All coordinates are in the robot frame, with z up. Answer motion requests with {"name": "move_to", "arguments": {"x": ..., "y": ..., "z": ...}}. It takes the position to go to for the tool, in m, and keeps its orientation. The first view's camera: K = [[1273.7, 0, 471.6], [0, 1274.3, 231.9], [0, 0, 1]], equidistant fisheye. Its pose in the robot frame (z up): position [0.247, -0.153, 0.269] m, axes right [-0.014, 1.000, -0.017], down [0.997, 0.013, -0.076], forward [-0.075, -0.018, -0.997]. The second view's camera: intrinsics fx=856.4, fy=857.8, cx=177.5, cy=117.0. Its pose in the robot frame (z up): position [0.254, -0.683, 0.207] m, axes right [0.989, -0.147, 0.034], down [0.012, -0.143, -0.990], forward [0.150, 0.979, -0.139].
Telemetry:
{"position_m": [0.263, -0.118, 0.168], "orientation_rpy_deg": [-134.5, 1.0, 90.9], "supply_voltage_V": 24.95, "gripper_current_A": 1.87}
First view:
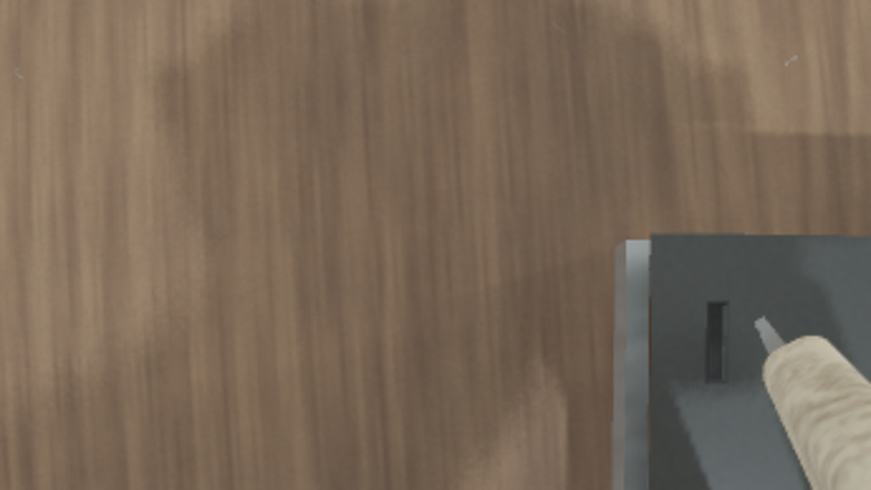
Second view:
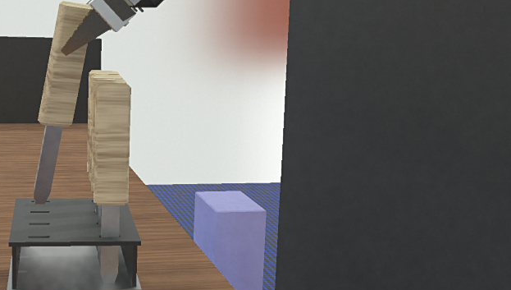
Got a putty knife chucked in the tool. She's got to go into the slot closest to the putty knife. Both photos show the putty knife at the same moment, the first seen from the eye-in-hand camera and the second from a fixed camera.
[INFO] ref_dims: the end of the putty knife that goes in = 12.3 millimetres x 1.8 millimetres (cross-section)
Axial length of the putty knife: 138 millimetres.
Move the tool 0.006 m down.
{"name": "move_to", "arguments": {"x": 0.263, "y": -0.118, "z": 0.162}}

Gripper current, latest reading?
1.87 A
